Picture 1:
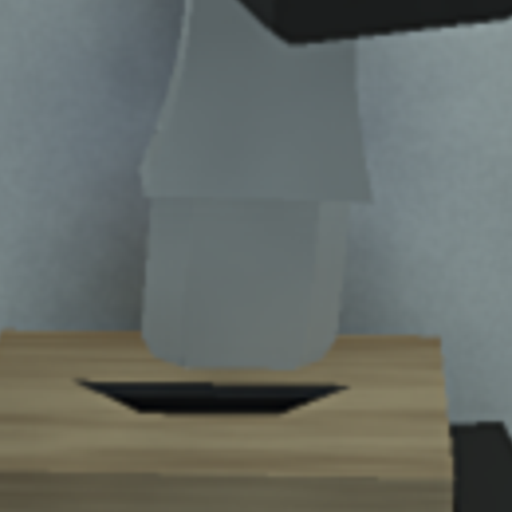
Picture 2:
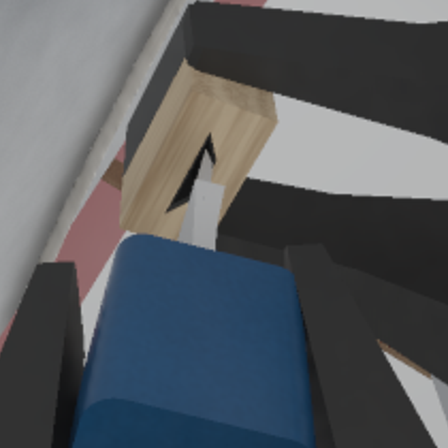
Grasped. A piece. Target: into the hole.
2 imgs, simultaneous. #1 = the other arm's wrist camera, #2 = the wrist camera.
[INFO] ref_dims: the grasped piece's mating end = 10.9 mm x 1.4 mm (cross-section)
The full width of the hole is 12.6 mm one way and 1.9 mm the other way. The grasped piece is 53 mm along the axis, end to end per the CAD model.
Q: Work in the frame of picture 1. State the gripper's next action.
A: Swing the piece's back end 6 degrees left and 6 degrees towards the camera, pivoting on its tip. Twist it 10 degrees clockwise, as seen from its back end. Shift the piece 1.6 mm left. Then slide it straight in.
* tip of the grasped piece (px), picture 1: (239,363)
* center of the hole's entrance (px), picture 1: (211,398)
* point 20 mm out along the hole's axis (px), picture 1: (203,69)
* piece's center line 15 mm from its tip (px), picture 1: (262,105)
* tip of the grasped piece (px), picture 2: (201,179)
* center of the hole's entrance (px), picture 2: (196,176)
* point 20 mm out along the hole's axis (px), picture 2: (200,280)
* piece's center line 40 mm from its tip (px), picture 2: (186,396)
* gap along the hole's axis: 2.3 mm
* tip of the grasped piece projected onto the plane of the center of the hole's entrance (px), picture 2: (200,168)
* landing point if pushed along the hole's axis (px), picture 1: (240,399)
